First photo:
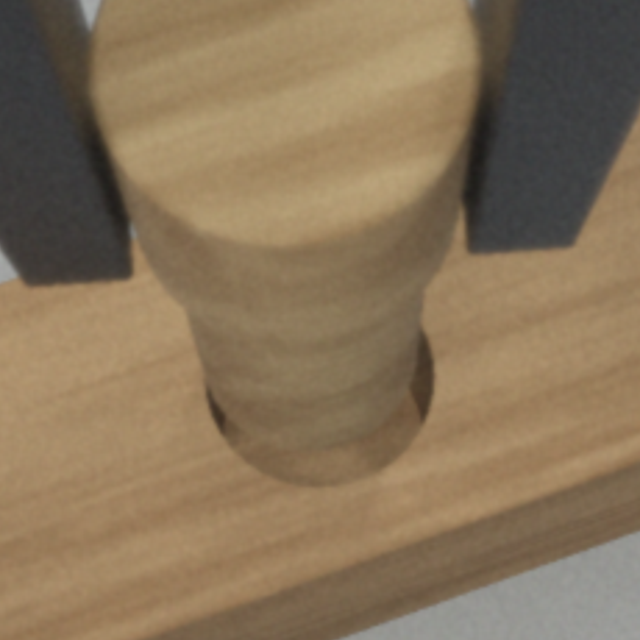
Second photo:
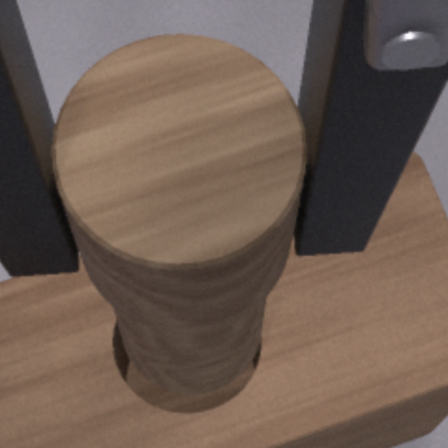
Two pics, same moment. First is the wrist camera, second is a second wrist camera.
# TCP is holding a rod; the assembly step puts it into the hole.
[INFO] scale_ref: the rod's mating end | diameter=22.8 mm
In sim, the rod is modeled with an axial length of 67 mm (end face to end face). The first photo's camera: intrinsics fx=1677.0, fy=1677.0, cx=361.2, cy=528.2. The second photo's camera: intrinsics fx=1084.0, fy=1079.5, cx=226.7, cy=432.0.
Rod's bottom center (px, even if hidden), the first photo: [309, 353]
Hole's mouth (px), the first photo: [319, 375]
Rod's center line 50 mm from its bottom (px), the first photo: [292, 158]
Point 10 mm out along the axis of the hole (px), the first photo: [318, 348]
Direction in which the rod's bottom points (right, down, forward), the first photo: [0.00, 0.20, 0.98]
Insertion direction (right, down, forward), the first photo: [-0.01, 0.20, 0.98]
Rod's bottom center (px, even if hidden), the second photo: [191, 330]
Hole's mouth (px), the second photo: [187, 341]
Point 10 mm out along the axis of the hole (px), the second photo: [185, 323]
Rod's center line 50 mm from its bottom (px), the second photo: [183, 210]
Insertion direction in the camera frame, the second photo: [-0.01, 0.20, 0.98]
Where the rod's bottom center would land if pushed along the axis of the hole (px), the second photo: [192, 342]
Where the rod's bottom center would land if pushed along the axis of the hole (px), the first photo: [310, 372]
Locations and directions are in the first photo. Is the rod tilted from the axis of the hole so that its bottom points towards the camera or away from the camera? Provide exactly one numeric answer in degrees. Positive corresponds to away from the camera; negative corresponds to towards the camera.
0
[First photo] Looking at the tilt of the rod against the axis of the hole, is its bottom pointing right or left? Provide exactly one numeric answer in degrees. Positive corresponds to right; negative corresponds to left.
0
